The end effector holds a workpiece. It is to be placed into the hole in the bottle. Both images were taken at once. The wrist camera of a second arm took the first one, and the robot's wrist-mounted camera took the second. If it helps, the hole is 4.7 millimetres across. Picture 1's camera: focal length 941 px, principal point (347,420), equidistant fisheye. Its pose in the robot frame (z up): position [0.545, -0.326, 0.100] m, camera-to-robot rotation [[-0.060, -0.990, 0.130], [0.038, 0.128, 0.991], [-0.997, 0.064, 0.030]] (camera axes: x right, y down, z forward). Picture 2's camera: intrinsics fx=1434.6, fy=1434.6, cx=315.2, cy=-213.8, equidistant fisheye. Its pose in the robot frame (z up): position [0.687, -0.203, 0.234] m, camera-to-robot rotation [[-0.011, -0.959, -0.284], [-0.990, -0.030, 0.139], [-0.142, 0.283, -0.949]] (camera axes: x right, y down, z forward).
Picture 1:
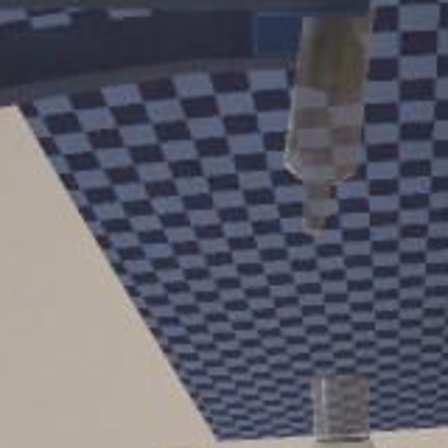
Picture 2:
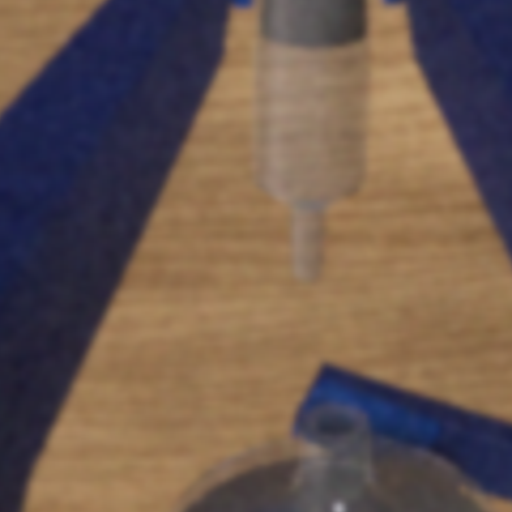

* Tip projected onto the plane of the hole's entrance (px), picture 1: (318,382)
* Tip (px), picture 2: (307,274)

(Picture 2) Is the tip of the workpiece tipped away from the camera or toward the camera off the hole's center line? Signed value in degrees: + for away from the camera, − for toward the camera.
-8.3

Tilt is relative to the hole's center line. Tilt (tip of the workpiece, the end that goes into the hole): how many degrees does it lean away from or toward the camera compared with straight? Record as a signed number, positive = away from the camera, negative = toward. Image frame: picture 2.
-8.3°
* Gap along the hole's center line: 24 mm

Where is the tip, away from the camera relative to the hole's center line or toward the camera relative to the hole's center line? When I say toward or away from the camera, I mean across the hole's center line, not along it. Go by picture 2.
Toward

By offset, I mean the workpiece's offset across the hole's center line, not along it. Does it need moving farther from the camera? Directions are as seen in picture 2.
Yes.
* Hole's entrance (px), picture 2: (333,423)
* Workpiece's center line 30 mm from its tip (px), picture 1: (332,66)
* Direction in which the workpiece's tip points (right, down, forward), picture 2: [-0.03, 0.99, 0.13]

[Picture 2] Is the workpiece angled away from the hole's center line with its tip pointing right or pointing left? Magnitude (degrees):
Left, 2.0°
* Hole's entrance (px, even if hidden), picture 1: (339,378)
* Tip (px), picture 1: (312,232)
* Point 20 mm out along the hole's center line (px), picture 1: (334,252)

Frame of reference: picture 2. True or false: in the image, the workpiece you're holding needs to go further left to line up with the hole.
False
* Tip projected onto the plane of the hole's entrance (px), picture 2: (309,440)
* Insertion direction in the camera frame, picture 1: [0.04, 0.99, -0.13]
